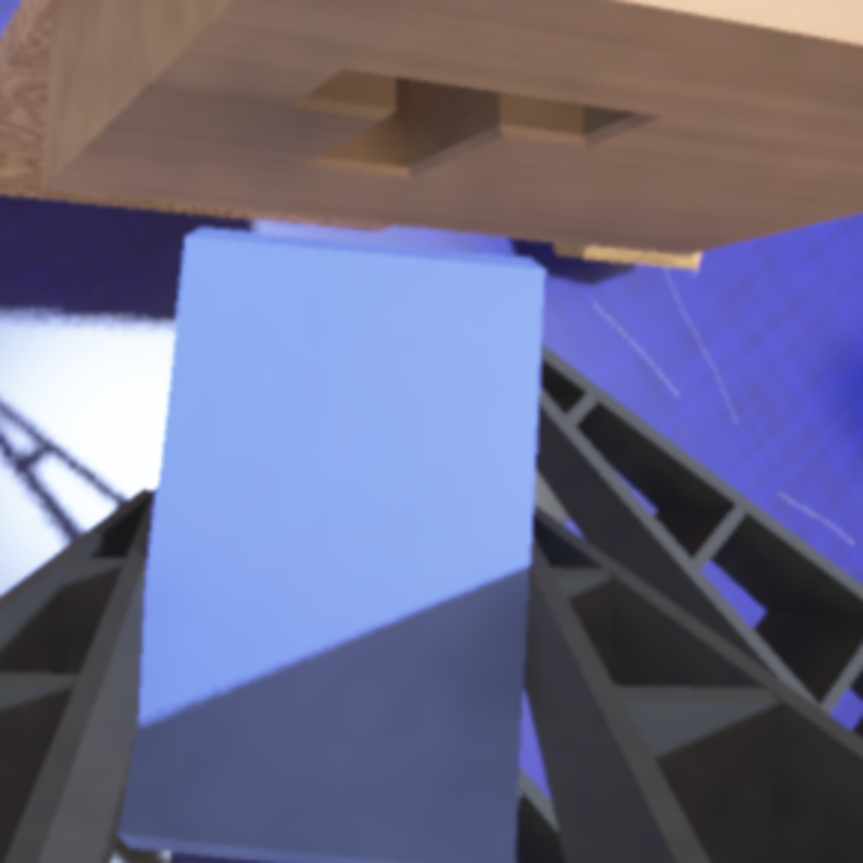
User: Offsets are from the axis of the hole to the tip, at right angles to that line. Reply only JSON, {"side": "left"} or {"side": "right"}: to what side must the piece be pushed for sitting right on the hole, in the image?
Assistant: {"side": "right"}
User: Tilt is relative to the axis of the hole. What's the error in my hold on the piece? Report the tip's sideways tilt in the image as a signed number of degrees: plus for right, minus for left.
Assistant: 4.0°
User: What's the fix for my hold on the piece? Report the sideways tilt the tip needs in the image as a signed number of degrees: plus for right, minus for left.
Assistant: -4.0°
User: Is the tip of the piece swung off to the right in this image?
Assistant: Yes.
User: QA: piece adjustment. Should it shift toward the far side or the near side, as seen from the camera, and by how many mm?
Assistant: Far side, 6.2 mm
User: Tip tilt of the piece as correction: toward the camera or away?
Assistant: As correction, the tip should be tilted 2.2° toward the camera.
